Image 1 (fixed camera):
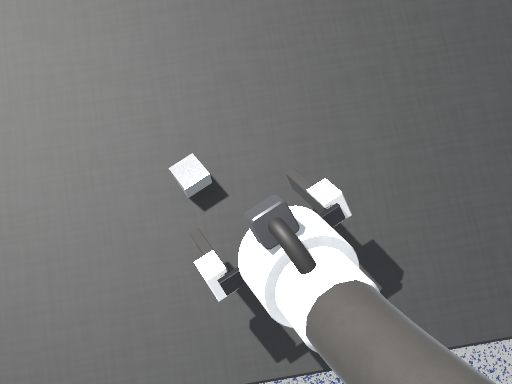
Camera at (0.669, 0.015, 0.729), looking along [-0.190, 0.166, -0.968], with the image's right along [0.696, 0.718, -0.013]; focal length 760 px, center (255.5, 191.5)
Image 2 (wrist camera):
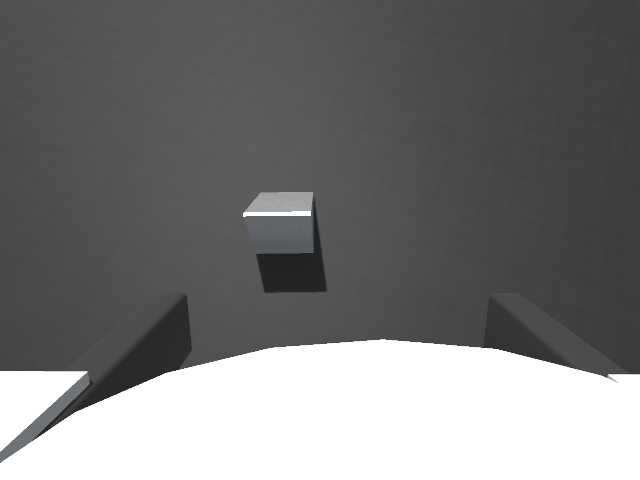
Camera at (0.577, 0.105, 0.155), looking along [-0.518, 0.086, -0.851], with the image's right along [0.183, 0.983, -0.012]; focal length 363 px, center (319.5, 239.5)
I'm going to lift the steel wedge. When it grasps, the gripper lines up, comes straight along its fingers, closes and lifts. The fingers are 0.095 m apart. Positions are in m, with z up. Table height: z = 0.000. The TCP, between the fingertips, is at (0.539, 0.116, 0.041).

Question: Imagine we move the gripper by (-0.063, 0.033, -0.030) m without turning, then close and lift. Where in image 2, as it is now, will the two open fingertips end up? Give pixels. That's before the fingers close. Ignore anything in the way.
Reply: (277, 207) and (470, 207)

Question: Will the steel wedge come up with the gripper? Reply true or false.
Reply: false

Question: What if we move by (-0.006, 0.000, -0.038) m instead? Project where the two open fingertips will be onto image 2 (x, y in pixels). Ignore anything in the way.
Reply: (219, 338) and (444, 339)

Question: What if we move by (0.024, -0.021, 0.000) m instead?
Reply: (116, 412) and (447, 415)

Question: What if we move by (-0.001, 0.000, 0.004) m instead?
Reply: (187, 314) and (486, 315)

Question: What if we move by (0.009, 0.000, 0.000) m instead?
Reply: (191, 347) and (495, 348)

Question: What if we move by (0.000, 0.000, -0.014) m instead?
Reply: (203, 334) and (469, 335)

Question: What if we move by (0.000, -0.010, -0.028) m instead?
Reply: (188, 349) and (432, 350)

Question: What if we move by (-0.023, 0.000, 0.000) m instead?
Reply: (191, 260) and (457, 260)
